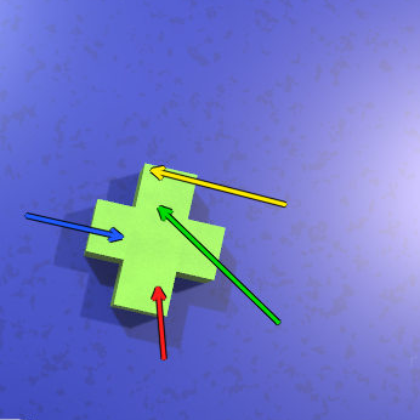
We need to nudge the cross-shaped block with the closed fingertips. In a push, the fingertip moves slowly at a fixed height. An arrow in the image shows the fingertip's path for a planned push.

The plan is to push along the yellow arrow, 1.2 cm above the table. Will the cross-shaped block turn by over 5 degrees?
Yes
